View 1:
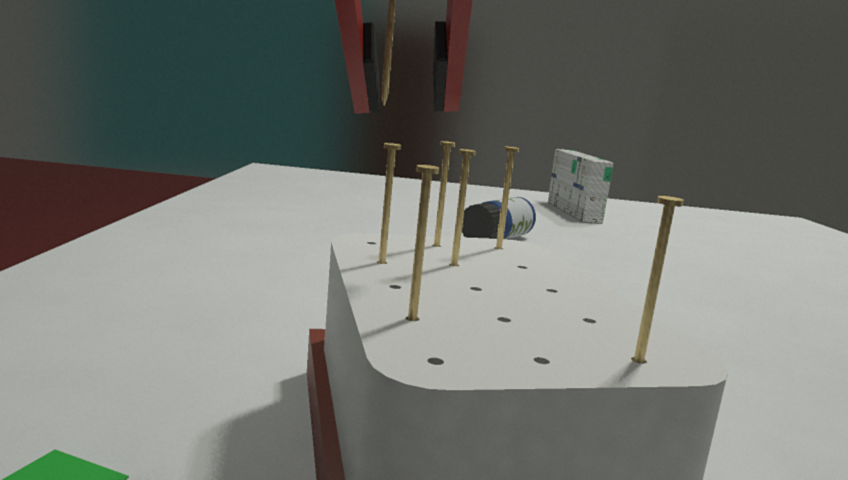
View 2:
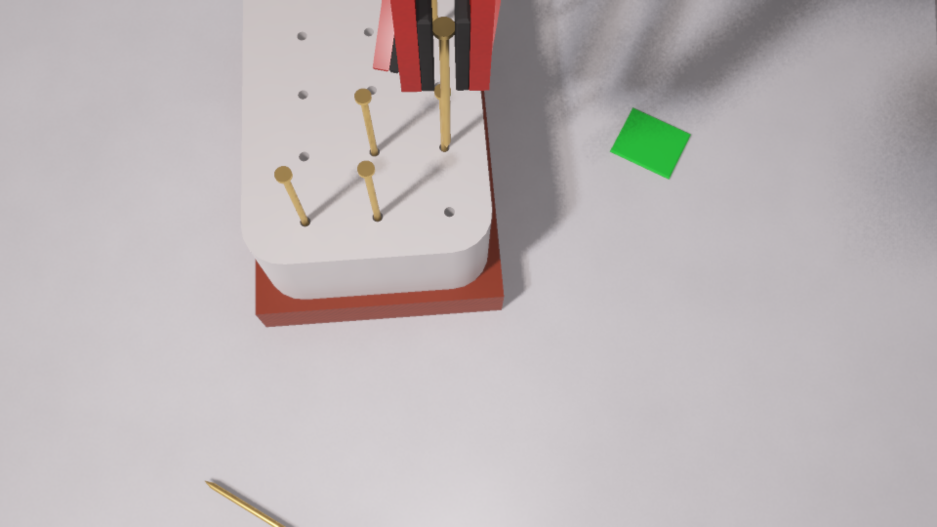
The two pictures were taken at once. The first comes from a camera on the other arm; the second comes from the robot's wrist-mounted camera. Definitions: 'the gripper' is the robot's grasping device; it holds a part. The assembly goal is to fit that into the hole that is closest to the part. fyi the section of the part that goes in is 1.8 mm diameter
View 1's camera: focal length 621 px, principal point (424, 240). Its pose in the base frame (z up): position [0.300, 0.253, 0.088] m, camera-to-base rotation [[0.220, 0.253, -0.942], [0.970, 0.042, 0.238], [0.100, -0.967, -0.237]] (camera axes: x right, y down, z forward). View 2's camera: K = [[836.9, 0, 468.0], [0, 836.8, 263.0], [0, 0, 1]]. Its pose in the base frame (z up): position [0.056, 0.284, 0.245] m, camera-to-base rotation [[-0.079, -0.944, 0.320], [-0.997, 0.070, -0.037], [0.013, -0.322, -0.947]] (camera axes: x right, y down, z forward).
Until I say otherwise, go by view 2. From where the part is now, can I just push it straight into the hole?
Yes. It's lined up and straight, so slide it straight in.
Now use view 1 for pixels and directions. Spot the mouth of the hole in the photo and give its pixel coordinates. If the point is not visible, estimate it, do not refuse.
(371, 243)
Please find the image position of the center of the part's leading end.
(383, 105)
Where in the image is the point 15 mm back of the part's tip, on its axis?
(388, 45)
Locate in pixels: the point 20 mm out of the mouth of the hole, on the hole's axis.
(377, 170)
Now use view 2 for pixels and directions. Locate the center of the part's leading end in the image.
(446, 146)
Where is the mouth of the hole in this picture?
(449, 211)
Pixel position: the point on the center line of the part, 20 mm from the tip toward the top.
(445, 99)
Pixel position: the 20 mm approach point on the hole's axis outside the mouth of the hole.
(448, 179)
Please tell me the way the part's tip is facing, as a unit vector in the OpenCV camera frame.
[-0.01, 0.32, 0.95]
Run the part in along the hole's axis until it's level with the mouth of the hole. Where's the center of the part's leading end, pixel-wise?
(448, 211)
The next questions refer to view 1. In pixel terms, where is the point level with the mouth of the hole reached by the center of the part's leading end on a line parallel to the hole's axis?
(372, 243)
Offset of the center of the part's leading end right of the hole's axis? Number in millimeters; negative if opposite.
0.3
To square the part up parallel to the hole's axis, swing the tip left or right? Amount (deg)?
0°
